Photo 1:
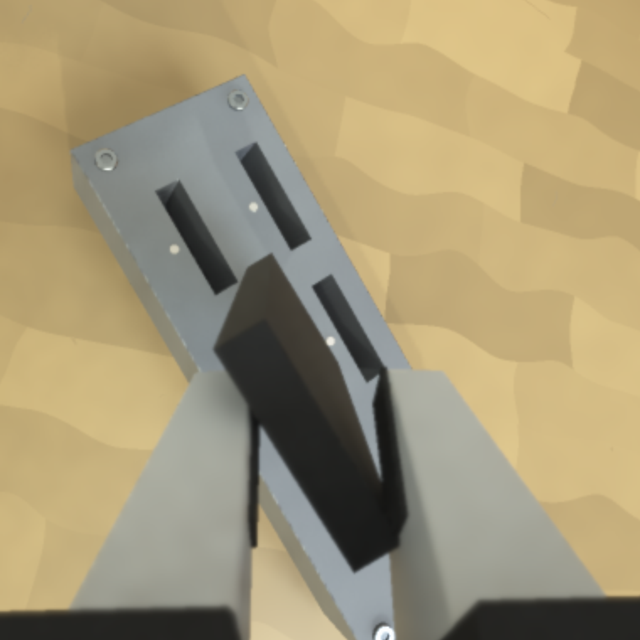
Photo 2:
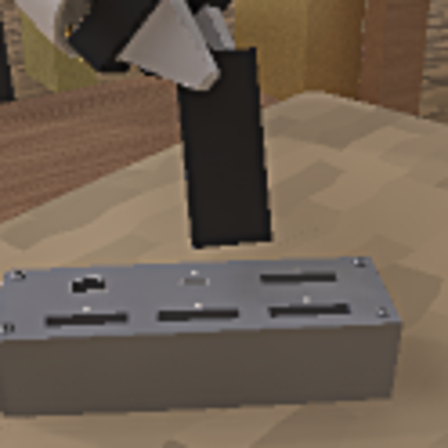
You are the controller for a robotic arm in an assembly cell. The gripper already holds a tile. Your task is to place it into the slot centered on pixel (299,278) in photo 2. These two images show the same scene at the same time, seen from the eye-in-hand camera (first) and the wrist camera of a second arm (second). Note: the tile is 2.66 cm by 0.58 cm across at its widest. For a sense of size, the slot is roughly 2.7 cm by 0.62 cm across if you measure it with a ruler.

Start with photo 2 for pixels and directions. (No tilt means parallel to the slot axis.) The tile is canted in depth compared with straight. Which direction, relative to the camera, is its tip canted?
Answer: Toward the camera

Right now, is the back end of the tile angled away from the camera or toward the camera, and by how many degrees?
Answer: Away from the camera, 21 degrees

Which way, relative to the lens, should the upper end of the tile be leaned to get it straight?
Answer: Toward the lens

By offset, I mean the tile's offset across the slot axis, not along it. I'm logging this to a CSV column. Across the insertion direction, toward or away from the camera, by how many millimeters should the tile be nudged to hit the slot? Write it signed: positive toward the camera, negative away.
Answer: -8.8

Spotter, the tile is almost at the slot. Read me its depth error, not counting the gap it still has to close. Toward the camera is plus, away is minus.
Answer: +8.8 mm

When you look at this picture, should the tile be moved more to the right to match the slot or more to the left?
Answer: right

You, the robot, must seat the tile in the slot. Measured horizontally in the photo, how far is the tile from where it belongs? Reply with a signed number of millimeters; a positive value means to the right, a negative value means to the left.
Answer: -23.4 mm

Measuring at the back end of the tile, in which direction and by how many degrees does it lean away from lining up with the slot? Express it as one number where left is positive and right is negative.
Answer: +7°
